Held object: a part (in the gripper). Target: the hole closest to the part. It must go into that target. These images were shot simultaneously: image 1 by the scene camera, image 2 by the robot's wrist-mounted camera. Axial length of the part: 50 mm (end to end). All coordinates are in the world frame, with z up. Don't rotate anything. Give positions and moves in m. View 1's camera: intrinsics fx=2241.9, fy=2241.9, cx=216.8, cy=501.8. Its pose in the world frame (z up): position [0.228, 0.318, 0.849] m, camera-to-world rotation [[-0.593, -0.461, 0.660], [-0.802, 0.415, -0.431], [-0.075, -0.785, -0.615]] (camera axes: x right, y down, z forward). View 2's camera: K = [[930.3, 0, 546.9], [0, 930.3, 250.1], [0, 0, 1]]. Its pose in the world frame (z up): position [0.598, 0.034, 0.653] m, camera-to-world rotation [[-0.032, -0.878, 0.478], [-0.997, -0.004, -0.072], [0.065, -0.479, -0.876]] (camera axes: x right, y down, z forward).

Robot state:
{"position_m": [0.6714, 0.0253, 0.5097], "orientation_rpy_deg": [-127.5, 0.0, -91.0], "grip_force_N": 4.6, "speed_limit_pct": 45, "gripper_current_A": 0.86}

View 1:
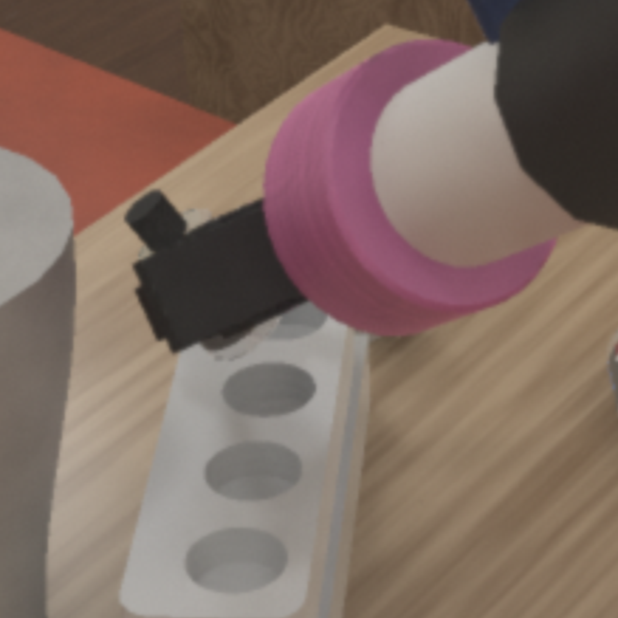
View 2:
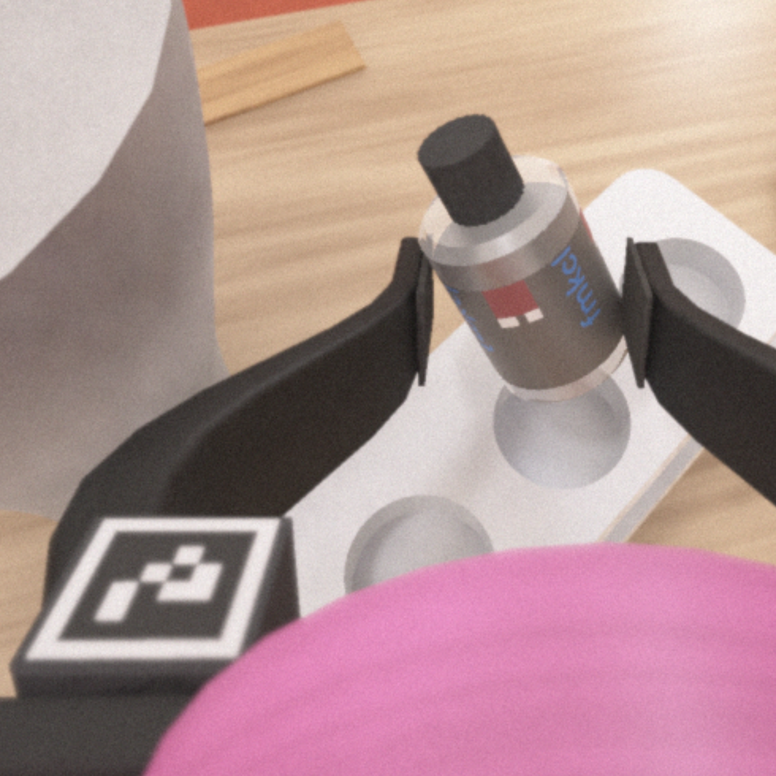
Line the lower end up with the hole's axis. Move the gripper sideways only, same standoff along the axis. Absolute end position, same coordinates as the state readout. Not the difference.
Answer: [0.6639, 0.0255, 0.5097]
